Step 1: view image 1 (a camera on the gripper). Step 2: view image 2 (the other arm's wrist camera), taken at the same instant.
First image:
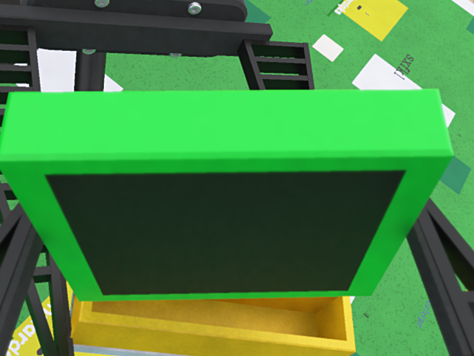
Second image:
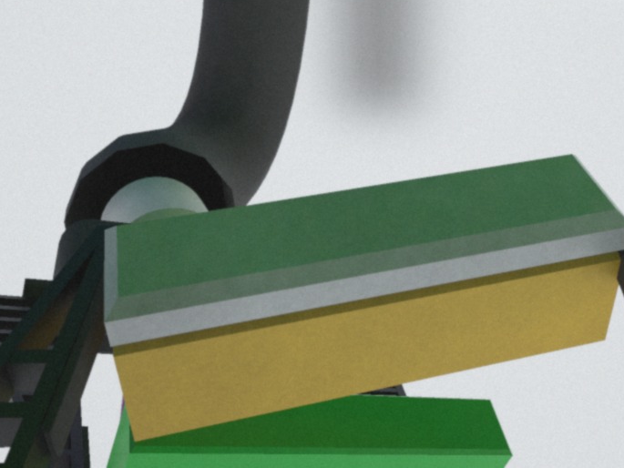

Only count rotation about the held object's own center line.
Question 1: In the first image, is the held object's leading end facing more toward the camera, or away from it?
away
